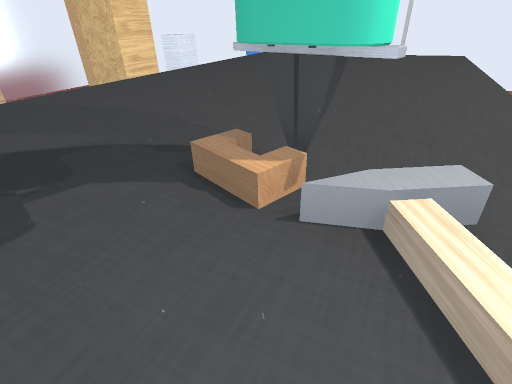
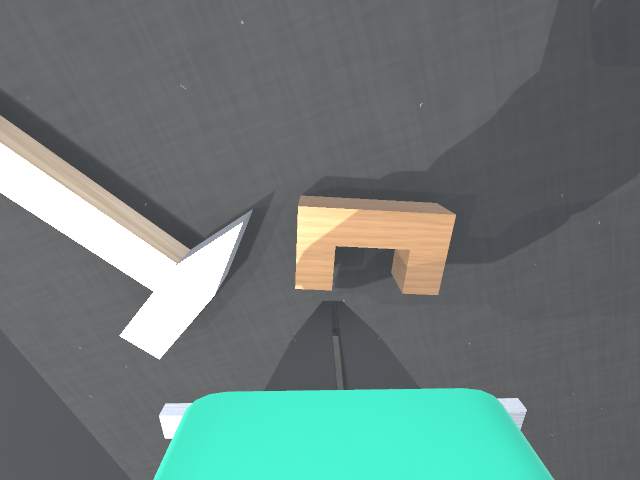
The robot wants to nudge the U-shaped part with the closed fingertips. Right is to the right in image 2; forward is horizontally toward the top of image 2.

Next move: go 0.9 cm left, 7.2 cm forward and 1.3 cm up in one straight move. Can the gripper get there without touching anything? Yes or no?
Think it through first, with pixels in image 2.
Path of the gripper's tip: (332, 304) to (318, 191)
Height above the table: 1.4 cm to 2.7 cm
After 1.5 cm, a finger hits the U-shaped part at (328, 289).
Answer: No
